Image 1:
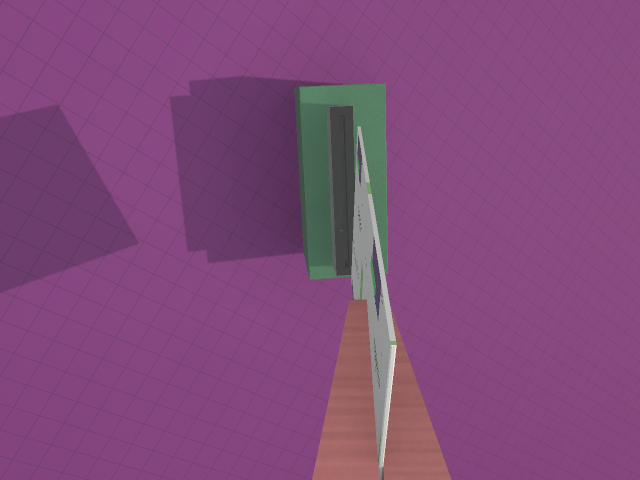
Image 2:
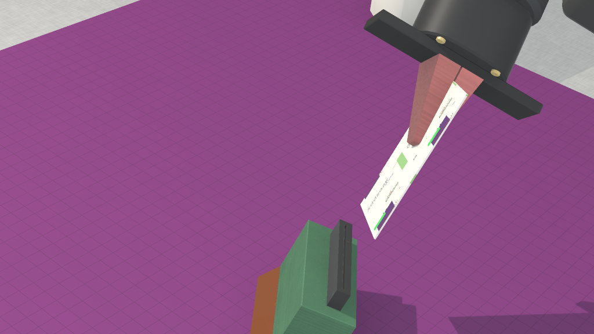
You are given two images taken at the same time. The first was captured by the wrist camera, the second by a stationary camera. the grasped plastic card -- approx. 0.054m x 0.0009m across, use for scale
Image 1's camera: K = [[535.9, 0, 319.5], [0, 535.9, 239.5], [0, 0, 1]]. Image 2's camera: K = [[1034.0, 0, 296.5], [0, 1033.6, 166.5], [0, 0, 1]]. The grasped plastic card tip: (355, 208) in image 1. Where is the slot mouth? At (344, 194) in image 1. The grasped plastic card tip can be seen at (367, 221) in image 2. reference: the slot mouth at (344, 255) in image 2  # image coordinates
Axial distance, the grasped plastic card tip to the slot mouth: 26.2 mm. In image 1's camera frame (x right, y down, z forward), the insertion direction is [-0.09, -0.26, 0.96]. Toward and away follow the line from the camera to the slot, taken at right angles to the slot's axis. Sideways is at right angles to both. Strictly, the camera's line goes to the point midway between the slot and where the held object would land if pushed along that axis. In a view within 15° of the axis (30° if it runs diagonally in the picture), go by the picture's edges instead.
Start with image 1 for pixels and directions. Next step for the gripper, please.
Swing the grasped plastic card's back end 5° to the right and 19° toward the top of the picture, pivoting on its tip. Then slide it straight in.
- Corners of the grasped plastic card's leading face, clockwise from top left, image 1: (357, 131), (360, 131), (354, 274), (351, 274)
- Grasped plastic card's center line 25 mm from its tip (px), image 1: (360, 255)
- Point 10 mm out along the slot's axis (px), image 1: (348, 199)
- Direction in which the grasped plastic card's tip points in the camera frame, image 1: [0.00, -0.56, 0.83]
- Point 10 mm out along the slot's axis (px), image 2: (353, 242)
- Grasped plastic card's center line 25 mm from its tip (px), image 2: (392, 182)
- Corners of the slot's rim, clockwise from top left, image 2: (344, 226), (346, 226), (345, 287), (342, 286)
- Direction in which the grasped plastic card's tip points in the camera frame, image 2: [-0.51, 0.83, 0.21]
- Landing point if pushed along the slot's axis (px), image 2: (345, 255)
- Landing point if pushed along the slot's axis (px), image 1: (344, 194)
